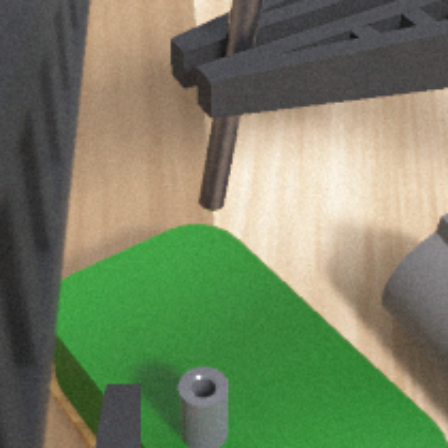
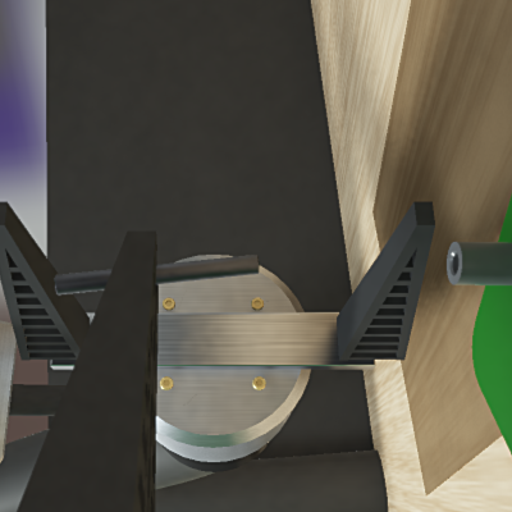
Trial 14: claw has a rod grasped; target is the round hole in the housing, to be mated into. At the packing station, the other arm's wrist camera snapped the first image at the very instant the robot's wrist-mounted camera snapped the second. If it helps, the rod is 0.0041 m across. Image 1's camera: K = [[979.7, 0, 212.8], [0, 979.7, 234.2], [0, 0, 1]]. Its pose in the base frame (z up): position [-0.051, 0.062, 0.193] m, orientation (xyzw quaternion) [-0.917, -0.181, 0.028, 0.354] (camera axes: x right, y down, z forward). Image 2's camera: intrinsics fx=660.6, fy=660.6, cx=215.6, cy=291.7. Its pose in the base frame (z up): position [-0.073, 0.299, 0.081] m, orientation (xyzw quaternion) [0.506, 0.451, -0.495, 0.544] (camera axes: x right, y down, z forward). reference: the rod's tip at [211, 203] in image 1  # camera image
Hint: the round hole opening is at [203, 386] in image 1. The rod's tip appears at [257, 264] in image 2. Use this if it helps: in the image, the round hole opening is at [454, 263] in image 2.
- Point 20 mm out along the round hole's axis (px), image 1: [202, 309]
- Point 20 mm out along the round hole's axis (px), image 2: [359, 262]
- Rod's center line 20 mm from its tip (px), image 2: [161, 274]
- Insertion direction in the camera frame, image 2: [1.00, 0.01, 0.00]
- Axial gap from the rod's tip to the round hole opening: 42 mm
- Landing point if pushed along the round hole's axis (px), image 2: [458, 266]
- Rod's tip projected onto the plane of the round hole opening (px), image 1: [212, 377]
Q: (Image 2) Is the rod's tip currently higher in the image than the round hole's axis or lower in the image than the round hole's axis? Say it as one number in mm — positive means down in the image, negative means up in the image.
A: +1
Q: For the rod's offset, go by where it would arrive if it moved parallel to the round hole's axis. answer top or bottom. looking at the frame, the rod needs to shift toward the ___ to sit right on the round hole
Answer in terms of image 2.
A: top
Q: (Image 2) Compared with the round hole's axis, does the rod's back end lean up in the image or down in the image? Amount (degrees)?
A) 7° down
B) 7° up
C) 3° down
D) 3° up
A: A
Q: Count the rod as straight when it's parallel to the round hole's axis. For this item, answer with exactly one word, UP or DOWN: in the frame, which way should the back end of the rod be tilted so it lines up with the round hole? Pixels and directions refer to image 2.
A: UP
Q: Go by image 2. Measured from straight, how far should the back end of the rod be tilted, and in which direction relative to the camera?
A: 6°, away from the camera
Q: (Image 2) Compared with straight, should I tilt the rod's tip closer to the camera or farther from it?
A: Closer to the camera.
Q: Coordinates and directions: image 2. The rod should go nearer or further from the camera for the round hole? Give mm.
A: Further, 2 mm.
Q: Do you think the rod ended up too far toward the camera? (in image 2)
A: Yes
